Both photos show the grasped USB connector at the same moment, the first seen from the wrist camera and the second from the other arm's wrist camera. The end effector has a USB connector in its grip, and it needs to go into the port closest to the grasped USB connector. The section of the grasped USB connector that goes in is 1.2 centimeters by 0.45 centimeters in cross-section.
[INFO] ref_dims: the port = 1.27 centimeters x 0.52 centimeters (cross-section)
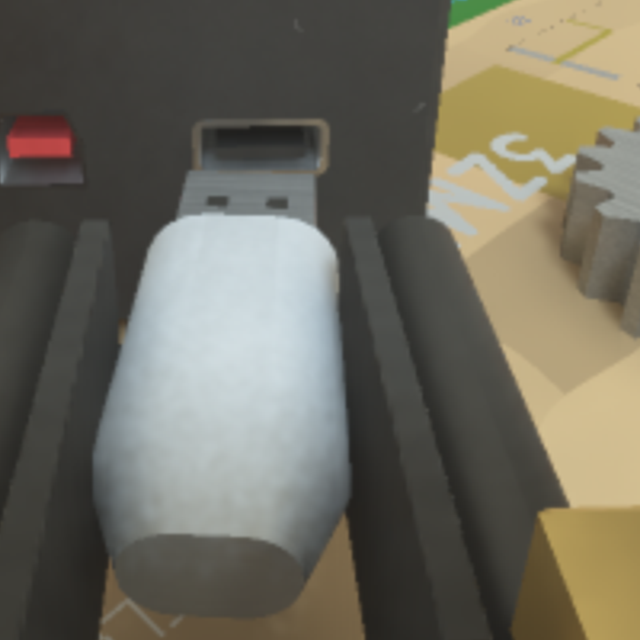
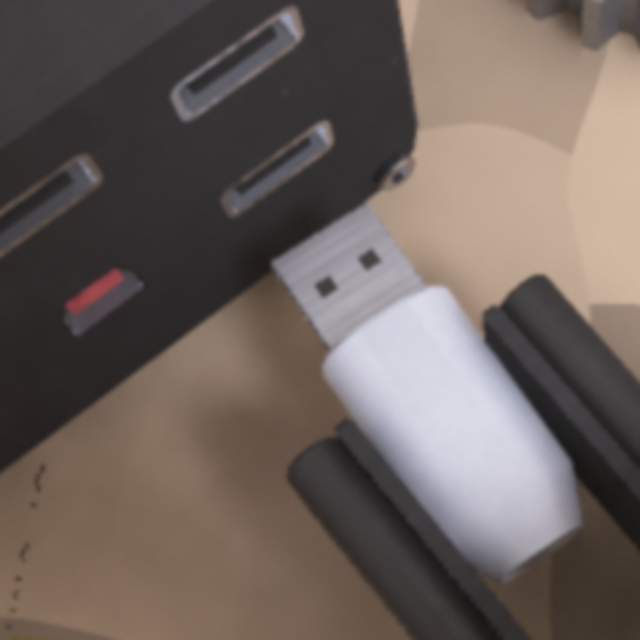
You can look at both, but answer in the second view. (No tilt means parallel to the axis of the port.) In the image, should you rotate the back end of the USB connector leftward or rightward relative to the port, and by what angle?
Rightward, 5°
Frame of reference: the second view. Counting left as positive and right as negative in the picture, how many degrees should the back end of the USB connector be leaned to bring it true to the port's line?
-5°
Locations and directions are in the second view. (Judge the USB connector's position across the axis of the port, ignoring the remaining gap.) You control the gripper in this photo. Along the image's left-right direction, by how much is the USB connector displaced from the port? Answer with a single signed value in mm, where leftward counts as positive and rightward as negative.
+1.3 mm
